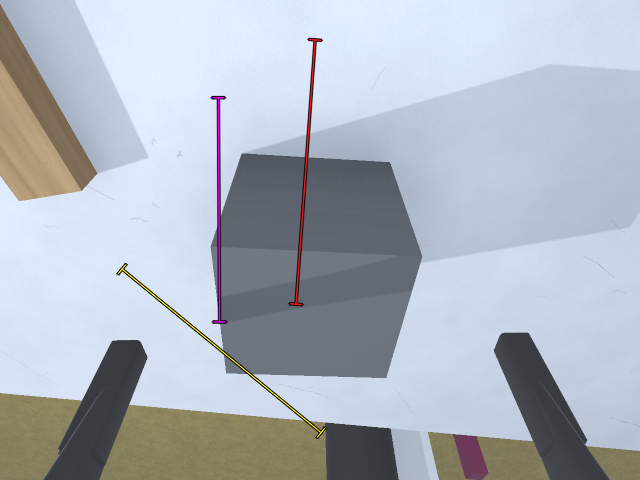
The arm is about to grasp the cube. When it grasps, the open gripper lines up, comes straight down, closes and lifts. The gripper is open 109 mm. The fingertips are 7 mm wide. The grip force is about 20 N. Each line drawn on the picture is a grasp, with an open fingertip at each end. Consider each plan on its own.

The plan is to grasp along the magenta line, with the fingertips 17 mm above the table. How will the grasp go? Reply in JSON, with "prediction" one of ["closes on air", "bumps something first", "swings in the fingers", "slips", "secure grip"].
{"prediction": "slips"}

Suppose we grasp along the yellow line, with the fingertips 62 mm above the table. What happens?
The fingers miss it, and close on air.

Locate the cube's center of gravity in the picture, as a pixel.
[312, 262]
